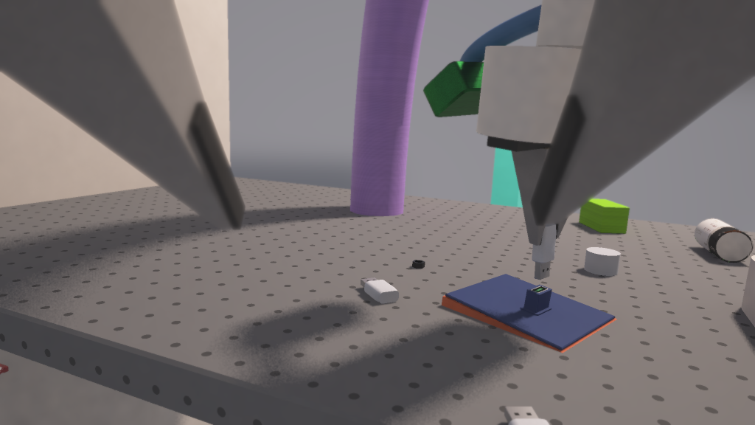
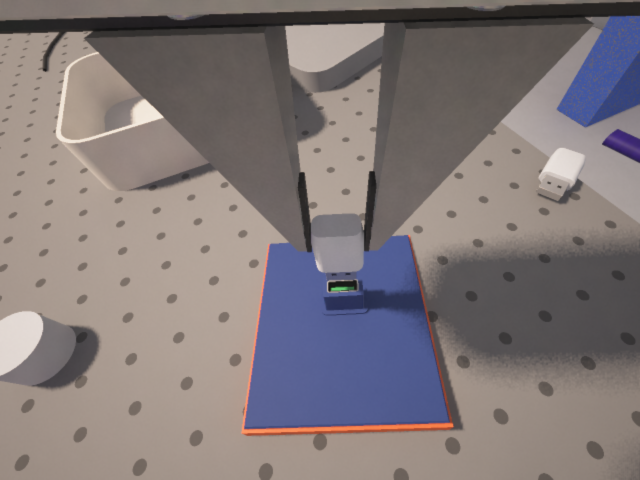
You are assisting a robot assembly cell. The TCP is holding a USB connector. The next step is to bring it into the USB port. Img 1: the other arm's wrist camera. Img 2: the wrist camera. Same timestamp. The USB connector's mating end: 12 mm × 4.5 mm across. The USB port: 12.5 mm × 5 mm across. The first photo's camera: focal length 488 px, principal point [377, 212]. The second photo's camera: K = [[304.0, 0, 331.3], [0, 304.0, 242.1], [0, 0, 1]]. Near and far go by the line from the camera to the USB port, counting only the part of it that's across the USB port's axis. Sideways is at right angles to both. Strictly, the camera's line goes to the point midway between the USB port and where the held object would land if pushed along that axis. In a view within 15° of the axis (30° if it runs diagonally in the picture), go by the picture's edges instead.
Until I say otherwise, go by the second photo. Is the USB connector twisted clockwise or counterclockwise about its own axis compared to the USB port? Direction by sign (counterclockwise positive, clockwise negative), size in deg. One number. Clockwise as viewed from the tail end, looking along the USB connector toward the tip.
-1

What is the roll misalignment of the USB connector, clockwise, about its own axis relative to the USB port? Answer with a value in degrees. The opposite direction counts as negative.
1

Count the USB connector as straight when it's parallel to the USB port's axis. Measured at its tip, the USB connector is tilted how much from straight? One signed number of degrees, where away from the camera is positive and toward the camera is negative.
+7°

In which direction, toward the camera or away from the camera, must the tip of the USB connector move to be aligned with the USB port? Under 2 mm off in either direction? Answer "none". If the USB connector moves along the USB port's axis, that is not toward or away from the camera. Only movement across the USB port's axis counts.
none

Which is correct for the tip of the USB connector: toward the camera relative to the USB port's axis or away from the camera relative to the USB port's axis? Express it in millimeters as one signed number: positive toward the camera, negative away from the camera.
0
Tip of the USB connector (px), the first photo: [541, 277]
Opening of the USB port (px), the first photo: [539, 289]
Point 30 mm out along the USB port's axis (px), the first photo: [547, 247]
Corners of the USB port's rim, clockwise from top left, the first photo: [531, 290], [541, 286], [547, 288], [538, 292]
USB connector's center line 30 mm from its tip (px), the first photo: [545, 233]
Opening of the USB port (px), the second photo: [342, 285]
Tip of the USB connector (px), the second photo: [341, 275]
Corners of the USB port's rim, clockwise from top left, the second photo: [328, 281], [356, 280], [357, 290], [328, 291]
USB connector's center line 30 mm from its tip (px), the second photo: [337, 235]
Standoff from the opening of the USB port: 9 mm
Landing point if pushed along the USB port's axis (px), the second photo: [342, 285]
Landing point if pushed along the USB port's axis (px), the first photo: [539, 289]
